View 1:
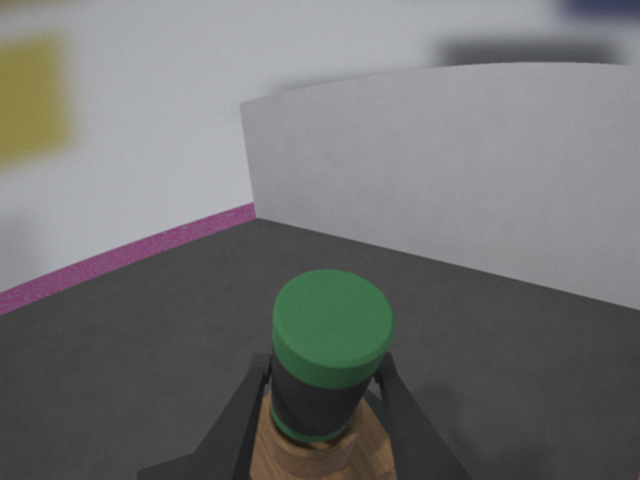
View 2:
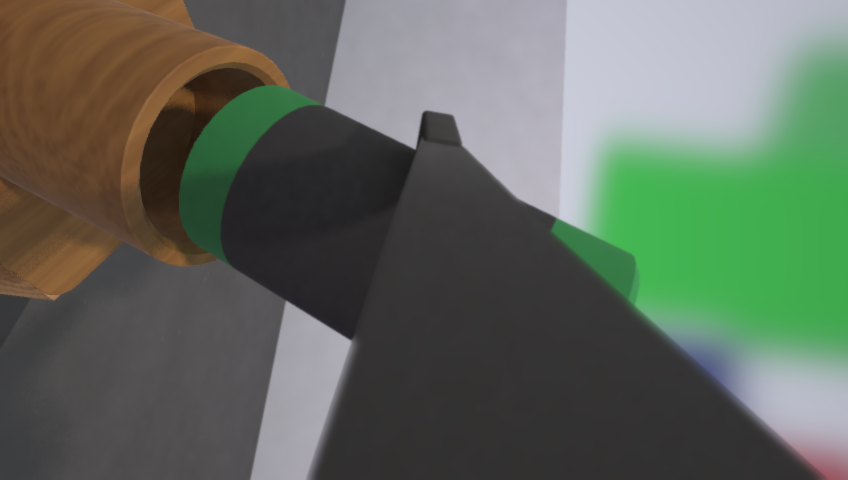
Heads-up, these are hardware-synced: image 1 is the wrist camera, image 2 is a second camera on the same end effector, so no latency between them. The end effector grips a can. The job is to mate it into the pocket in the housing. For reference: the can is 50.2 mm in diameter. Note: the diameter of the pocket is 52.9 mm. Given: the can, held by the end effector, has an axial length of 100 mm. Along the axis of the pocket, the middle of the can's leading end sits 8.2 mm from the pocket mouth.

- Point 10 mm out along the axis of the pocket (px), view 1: (313, 404)
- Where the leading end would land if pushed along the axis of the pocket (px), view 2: (227, 160)
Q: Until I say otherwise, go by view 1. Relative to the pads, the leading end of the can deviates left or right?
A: Left
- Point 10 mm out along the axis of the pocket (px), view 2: (256, 176)
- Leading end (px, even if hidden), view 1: (311, 406)
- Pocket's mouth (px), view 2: (228, 164)
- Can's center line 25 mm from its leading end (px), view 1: (315, 390)
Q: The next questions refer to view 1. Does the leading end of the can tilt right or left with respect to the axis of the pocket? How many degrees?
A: 4.2 deg left
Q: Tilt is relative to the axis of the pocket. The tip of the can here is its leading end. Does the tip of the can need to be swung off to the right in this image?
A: Yes.
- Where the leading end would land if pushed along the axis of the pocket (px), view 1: (310, 411)
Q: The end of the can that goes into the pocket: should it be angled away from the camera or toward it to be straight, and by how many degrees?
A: Toward the camera, 1.7°
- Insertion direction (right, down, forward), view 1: [-0.05, 0.78, 0.62]
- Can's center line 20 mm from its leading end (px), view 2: (307, 201)
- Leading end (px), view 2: (250, 170)
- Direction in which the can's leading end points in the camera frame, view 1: [-0.12, 0.76, 0.64]
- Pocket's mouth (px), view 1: (313, 411)
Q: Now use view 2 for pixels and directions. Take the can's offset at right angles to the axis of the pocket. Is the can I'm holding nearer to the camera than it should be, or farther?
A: It's nearer than it should be.
